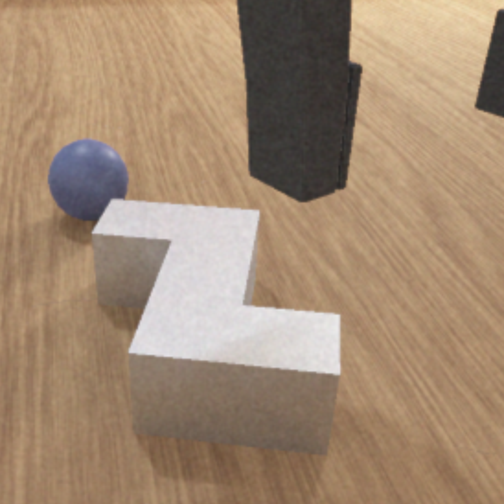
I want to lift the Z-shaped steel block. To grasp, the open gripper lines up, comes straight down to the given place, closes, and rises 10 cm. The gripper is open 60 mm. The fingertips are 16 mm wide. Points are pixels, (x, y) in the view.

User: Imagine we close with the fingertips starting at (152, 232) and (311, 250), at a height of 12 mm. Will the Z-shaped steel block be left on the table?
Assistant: Yes
